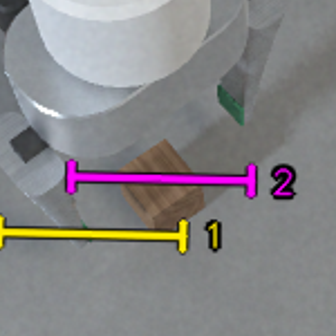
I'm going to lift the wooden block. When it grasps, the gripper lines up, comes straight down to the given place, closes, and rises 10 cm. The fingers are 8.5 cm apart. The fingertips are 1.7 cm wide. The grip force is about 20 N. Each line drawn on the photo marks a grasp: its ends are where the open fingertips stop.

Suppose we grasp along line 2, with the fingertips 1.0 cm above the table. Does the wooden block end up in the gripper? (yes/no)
yes
